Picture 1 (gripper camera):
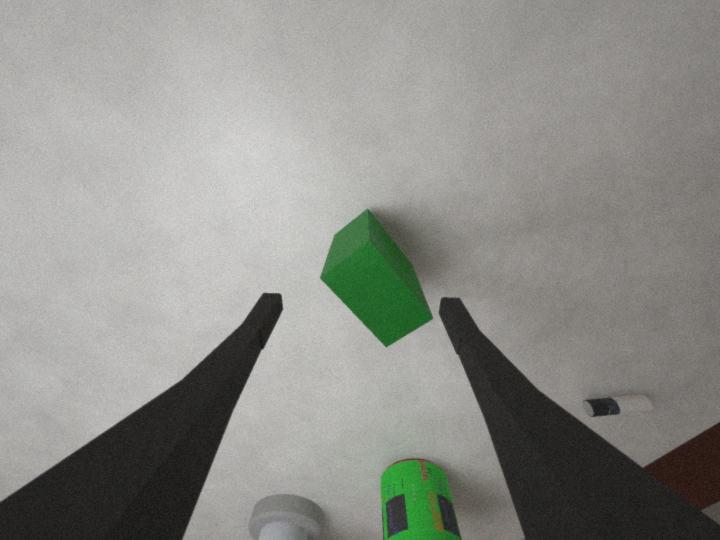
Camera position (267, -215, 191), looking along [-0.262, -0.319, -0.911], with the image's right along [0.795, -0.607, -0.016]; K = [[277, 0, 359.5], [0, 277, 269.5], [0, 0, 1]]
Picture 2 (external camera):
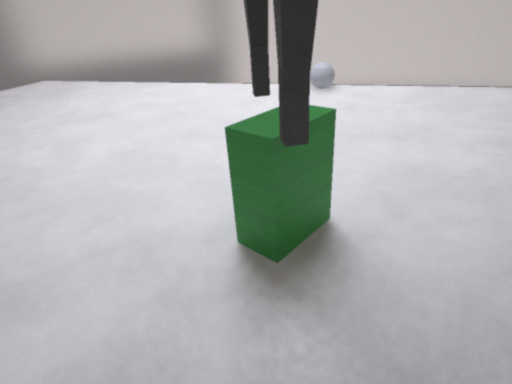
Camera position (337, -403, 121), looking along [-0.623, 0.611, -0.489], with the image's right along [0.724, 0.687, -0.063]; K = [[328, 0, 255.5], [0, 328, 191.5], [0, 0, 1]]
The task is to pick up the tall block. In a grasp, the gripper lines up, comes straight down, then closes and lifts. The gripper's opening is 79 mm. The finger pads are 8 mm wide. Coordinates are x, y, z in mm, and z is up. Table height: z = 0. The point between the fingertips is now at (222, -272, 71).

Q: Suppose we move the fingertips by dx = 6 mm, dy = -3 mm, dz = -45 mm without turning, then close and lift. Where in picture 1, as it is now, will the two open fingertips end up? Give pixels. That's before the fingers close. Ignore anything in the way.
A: (312, 264) and (433, 267)

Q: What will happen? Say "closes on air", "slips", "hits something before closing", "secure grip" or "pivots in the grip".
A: secure grip
